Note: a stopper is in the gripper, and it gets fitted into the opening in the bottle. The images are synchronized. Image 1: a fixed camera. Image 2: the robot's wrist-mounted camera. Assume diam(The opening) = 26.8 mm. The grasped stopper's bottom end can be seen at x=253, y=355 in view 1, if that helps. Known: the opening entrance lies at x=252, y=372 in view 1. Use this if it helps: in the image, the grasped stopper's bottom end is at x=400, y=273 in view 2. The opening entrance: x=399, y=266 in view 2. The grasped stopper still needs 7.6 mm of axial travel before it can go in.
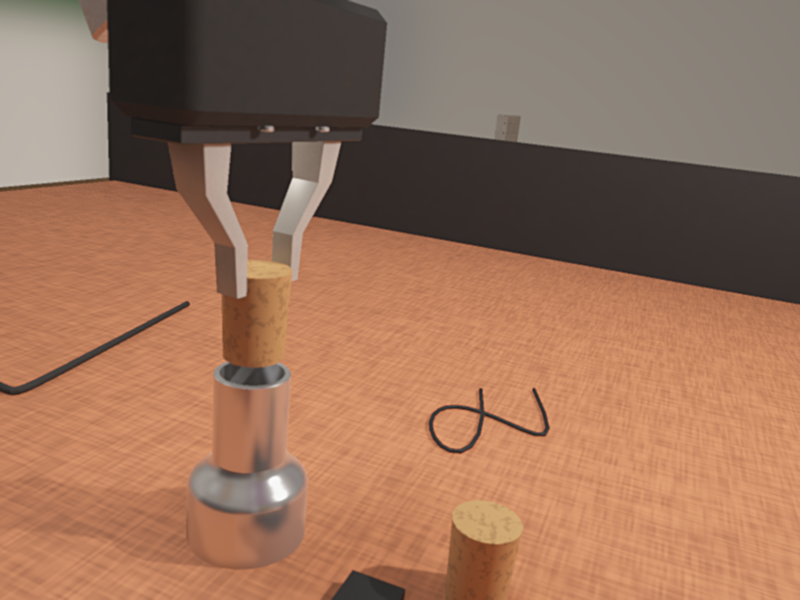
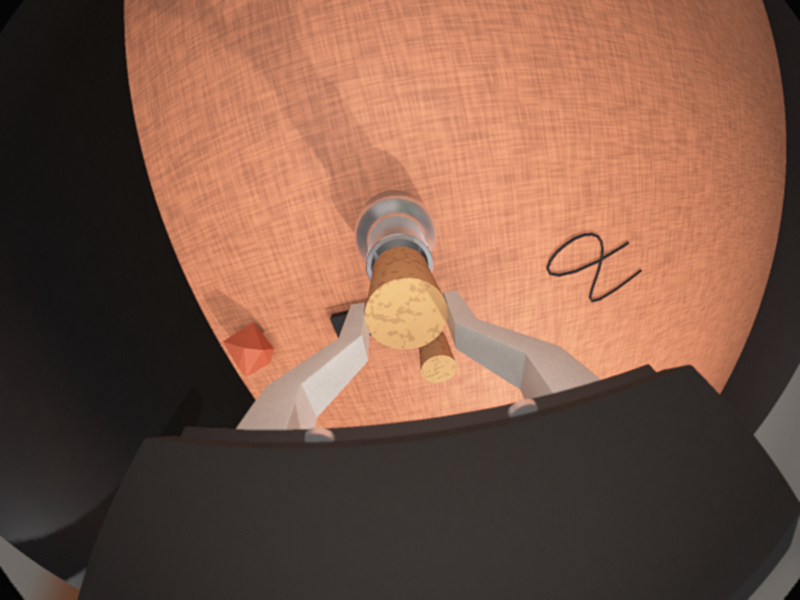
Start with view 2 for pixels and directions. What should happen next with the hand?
It's lined up and straight, so push it straight in.
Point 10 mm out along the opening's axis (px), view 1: x=253, y=349
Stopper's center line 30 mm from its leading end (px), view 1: x=256, y=285
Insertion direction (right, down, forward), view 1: [-0.10, 0.95, 0.29]
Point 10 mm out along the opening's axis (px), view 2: x=400, y=275
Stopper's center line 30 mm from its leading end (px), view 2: x=405, y=306
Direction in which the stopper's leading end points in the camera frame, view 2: [-0.06, -0.47, 0.88]
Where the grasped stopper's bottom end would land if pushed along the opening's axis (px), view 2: x=399, y=266
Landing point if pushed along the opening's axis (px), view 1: x=252, y=372
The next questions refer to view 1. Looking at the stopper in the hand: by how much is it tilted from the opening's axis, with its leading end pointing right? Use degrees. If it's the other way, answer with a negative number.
0
